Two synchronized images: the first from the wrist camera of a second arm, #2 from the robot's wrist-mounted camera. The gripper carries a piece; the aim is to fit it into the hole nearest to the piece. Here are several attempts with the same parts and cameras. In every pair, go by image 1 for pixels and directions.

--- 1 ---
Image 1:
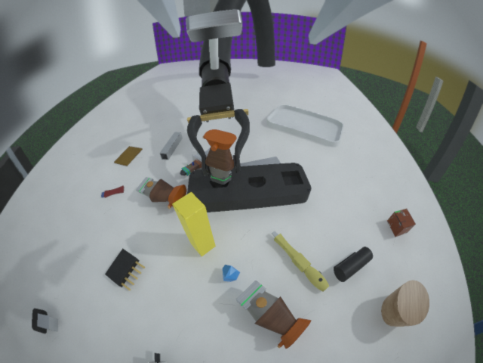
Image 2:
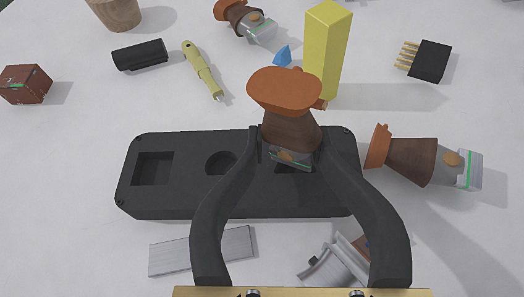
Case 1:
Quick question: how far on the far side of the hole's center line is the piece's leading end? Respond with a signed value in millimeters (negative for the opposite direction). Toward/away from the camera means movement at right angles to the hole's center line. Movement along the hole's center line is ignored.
0

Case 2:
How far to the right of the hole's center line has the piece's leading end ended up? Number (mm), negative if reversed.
0
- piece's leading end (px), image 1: (219, 179)
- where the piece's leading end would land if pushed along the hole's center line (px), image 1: (220, 183)

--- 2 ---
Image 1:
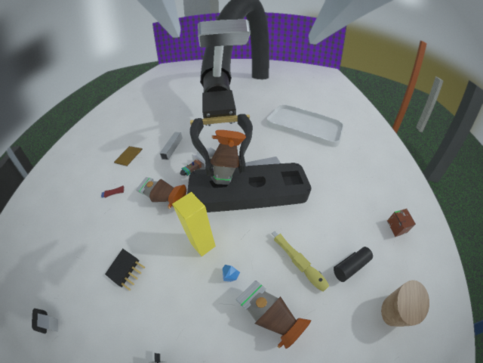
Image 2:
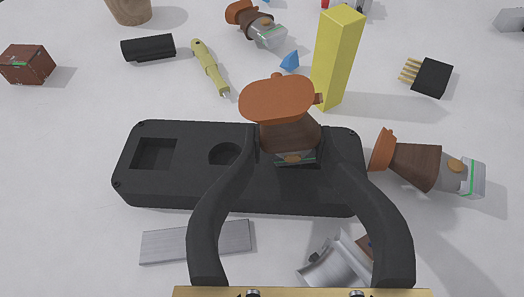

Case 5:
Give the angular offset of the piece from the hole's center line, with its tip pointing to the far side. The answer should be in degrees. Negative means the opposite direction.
-10

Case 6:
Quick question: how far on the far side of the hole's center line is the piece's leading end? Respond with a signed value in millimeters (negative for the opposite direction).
-1

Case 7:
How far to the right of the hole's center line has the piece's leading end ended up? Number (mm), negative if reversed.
2
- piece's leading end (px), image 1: (221, 181)
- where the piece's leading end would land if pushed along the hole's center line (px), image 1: (221, 183)

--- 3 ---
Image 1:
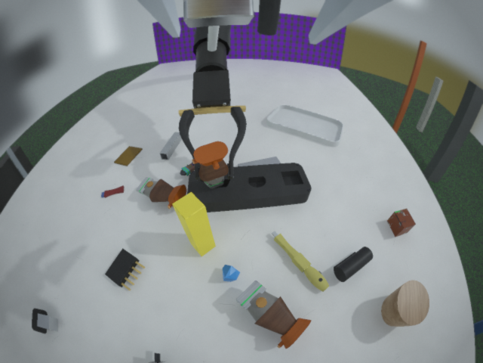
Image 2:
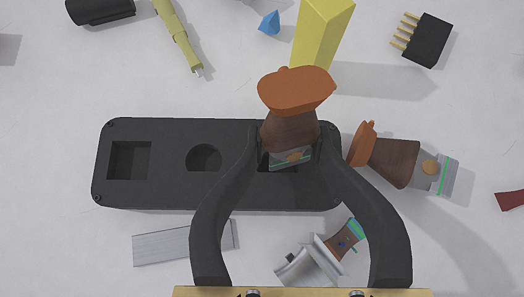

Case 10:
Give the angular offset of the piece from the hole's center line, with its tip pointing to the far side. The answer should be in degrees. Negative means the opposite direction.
16

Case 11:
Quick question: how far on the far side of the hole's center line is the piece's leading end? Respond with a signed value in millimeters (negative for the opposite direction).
-1

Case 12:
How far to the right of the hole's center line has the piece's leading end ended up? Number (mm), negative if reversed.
-5
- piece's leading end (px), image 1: (215, 182)
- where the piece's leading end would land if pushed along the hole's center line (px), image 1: (215, 184)

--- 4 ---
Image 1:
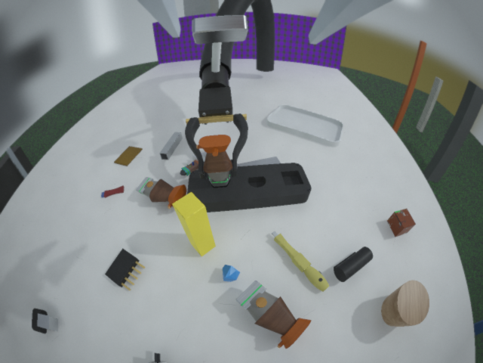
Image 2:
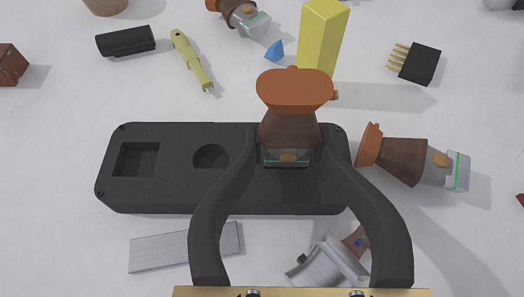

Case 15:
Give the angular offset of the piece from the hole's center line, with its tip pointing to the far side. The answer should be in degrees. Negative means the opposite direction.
0

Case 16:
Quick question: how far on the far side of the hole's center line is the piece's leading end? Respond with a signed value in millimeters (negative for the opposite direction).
0

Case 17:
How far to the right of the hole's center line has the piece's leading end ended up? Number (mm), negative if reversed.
0
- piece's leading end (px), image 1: (219, 182)
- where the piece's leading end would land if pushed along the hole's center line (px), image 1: (219, 183)

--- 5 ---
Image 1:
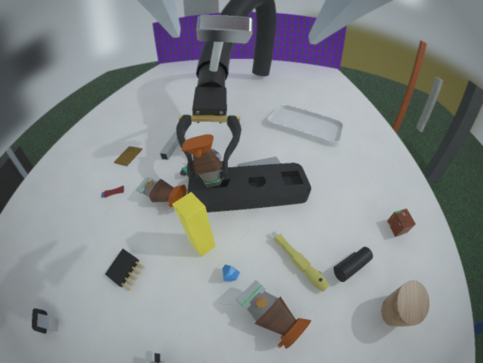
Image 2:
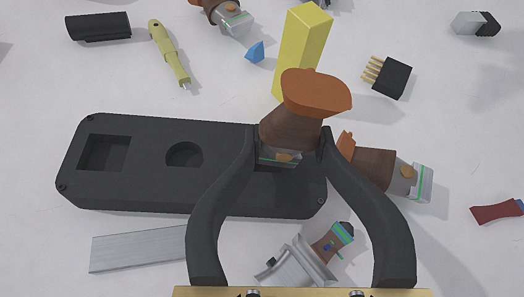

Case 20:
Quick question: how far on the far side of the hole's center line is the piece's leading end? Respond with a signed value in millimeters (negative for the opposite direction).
-1

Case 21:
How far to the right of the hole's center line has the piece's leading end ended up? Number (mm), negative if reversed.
-8
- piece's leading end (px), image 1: (213, 182)
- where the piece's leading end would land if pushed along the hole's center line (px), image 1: (213, 185)
